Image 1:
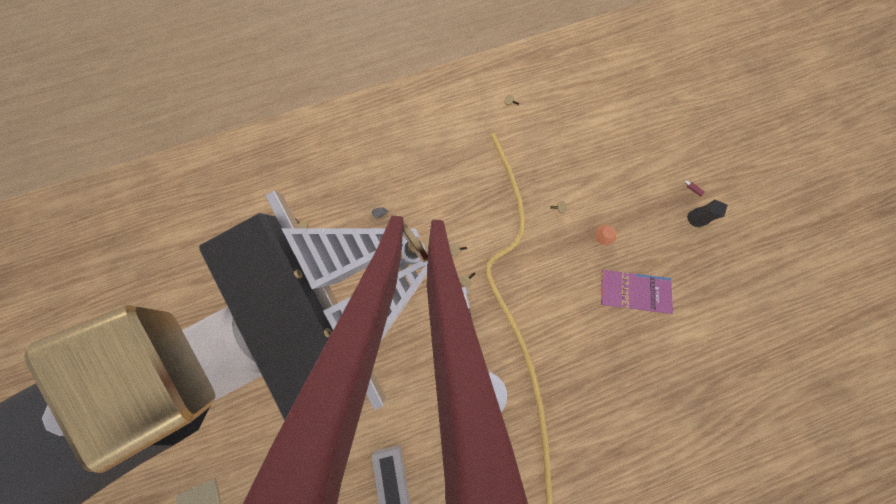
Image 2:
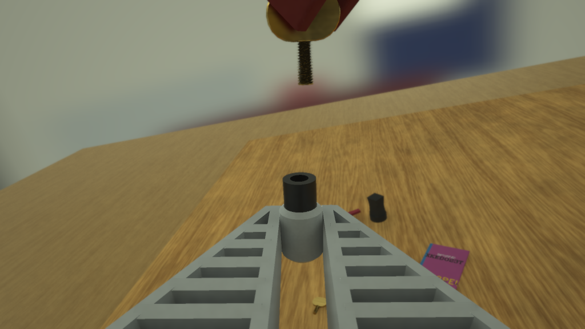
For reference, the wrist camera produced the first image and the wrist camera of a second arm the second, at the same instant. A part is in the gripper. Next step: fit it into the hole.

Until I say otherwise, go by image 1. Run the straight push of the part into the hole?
Not yet. Shift the part 3.2 mm toward the top of the picture. Then guide it straight in.

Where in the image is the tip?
(413, 247)

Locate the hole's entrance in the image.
(413, 248)

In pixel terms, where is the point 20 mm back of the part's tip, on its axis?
(413, 240)

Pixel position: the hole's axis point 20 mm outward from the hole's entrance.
(414, 242)

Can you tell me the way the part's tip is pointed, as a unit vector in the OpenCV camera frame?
[-0.11, 0.12, 0.99]

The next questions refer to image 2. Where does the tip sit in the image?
(305, 84)

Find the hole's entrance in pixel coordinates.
(299, 178)

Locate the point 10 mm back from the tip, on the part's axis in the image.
(304, 40)

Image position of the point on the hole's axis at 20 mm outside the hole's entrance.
(295, 105)

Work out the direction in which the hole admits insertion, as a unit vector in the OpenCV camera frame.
[0.05, 0.94, 0.33]

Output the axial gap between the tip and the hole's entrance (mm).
25.2 mm

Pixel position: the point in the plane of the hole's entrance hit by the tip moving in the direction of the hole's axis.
(309, 180)

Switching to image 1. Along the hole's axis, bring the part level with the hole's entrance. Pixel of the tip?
(412, 254)
